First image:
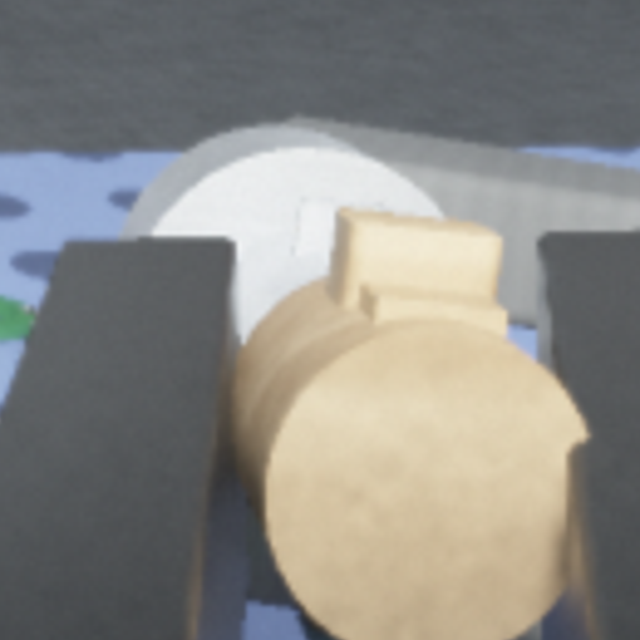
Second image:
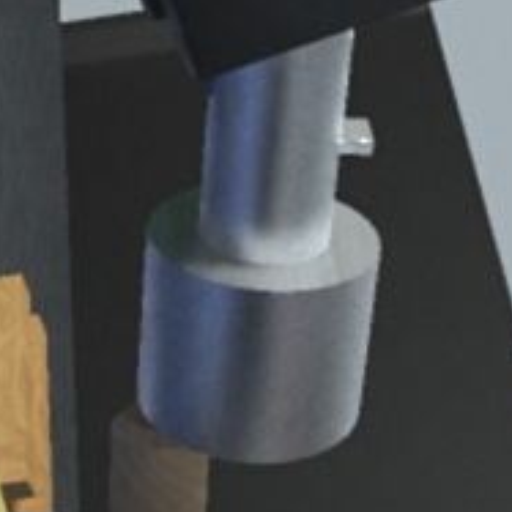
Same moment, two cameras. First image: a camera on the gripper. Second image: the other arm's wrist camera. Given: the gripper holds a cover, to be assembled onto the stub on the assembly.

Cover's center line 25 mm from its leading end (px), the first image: (322, 353)
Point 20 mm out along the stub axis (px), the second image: (168, 200)
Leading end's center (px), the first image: (271, 288)
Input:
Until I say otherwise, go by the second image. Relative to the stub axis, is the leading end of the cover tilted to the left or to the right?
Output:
Left
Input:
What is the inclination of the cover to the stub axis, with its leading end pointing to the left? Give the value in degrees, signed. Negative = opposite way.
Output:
2
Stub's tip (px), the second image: (161, 413)
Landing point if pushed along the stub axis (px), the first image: (272, 284)
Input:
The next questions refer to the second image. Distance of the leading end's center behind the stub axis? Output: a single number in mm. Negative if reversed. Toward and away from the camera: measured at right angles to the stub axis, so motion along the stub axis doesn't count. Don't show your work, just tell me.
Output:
0.6
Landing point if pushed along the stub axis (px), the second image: (247, 414)
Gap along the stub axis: 1.5 mm
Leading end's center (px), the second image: (248, 399)
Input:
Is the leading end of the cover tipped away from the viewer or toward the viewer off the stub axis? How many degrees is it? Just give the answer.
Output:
8° away
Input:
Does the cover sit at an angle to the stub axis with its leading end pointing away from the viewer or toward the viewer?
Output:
Away
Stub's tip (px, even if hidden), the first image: (259, 410)
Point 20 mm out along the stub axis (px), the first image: (243, 479)
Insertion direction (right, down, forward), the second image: [-0.05, 0.96, 0.28]
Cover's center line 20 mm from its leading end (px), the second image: (267, 198)
